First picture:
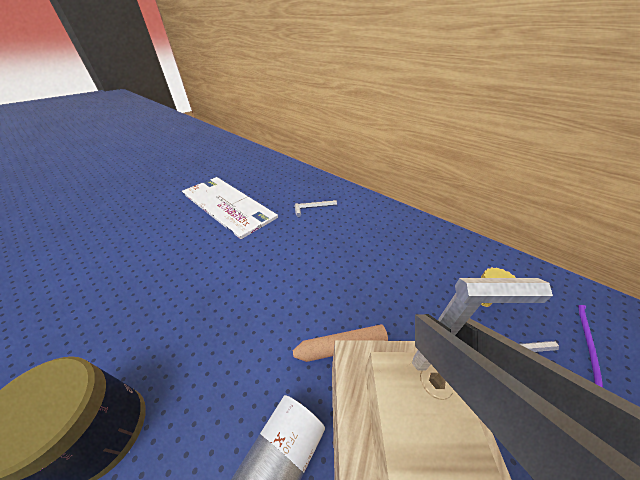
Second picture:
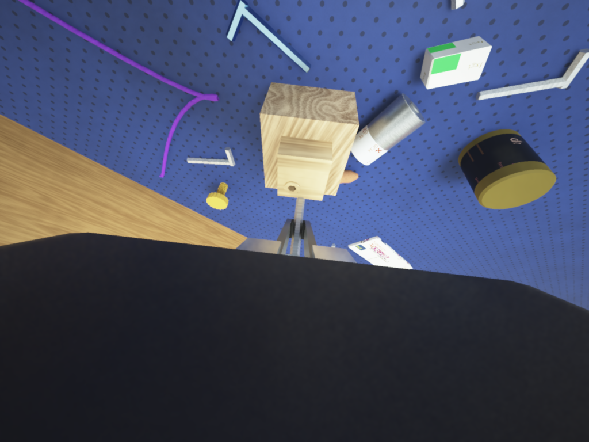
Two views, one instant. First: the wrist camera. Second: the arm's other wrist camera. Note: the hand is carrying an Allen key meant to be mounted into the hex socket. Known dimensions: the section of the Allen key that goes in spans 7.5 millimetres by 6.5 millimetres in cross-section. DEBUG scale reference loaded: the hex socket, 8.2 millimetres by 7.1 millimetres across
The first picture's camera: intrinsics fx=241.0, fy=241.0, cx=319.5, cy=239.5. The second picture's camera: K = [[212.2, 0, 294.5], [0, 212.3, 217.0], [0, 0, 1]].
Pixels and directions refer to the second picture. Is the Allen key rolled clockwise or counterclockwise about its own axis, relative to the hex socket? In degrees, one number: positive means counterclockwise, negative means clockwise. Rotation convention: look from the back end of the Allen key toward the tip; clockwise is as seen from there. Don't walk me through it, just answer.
+1

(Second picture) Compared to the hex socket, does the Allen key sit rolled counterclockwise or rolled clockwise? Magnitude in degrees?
Counterclockwise, 1°

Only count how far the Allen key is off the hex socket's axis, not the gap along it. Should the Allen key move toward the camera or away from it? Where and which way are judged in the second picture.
toward

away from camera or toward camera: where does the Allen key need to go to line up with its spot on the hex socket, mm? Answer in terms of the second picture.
toward camera, 5 mm
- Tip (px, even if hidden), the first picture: (419, 363)
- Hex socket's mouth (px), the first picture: (437, 380)
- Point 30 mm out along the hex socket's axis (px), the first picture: (463, 354)
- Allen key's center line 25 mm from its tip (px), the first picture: (436, 340)
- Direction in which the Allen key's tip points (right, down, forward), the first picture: [0.00, 0.73, 0.68]
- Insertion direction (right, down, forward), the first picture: [0.00, 0.74, 0.68]
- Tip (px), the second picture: (300, 198)
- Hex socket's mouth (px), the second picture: (291, 188)
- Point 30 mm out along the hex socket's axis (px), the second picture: (287, 215)
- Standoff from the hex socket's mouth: 6 mm
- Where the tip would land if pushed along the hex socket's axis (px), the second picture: (301, 193)
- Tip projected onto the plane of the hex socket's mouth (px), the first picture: (415, 368)
